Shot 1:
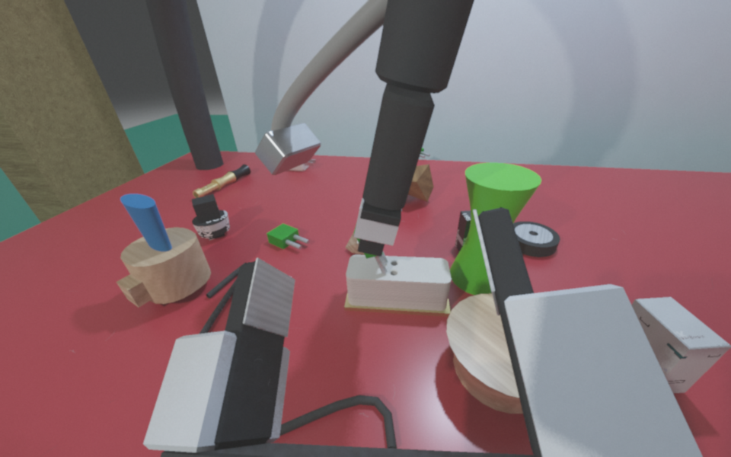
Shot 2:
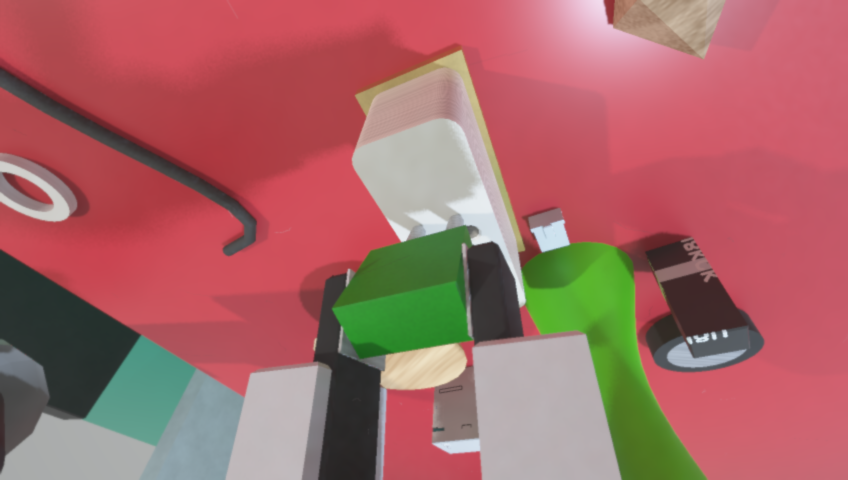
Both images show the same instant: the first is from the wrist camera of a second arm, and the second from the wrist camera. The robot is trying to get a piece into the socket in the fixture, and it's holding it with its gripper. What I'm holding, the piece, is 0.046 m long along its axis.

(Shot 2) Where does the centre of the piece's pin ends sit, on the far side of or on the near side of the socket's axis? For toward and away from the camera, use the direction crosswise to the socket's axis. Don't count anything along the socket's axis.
near side

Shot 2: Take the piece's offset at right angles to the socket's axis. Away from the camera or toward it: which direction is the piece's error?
Toward the camera.

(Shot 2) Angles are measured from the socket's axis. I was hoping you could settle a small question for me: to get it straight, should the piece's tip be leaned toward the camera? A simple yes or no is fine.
Yes

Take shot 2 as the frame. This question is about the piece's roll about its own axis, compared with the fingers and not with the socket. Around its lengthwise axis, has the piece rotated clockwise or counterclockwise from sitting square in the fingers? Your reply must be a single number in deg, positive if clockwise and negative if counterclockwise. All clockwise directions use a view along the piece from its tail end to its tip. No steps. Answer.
-1

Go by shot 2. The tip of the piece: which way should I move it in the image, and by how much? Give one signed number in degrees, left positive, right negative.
6°

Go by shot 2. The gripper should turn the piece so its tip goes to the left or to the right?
So the tip goes to the left.

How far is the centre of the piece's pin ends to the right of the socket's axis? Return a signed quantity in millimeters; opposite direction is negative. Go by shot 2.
-4.4

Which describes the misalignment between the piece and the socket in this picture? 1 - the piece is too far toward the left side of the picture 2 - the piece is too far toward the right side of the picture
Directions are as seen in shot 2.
1
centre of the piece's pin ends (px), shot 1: (385, 267)
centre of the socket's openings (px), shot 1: (394, 267)
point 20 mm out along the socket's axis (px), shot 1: (394, 248)
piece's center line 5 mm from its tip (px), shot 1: (382, 262)
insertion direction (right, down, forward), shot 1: [0.03, 0.84, 0.54]
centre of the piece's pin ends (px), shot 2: (436, 227)
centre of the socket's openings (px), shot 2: (451, 238)
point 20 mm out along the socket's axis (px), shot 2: (450, 289)
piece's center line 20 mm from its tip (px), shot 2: (425, 259)
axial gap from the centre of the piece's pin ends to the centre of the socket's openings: 1.7 mm
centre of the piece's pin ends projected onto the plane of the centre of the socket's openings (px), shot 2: (437, 223)
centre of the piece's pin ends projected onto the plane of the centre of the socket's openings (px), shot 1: (385, 268)

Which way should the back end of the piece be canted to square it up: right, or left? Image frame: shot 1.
It should be canted right.
